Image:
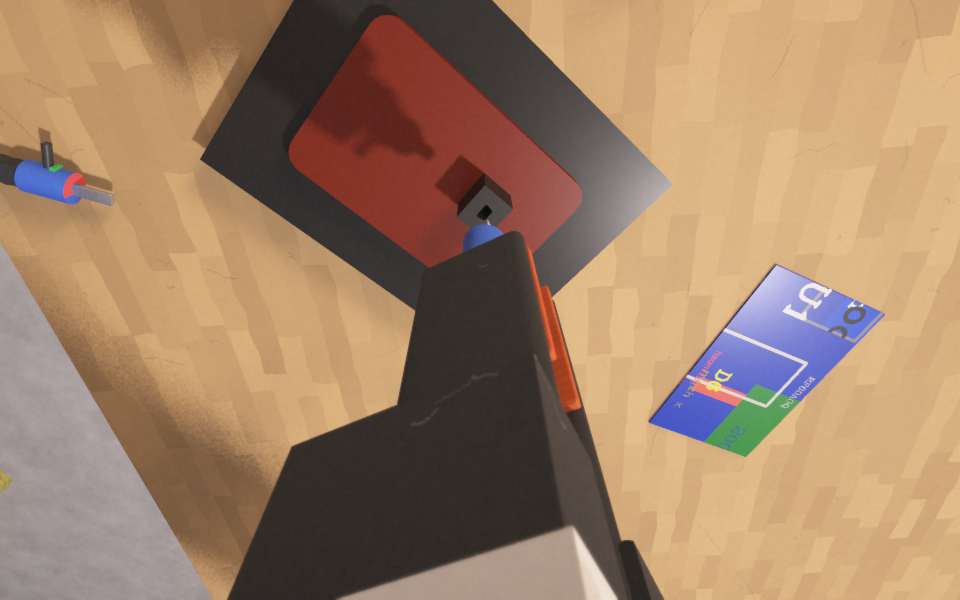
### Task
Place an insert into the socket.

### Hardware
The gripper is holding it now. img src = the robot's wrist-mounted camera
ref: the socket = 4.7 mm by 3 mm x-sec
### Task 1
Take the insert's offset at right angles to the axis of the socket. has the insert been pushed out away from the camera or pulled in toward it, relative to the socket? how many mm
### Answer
pulled in toward the camera, 1.7 mm

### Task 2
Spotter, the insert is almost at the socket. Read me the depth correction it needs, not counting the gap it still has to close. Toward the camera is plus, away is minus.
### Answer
-1.7 mm

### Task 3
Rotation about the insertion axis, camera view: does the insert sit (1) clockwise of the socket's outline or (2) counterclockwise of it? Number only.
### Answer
1

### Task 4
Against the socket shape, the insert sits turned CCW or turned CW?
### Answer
CW
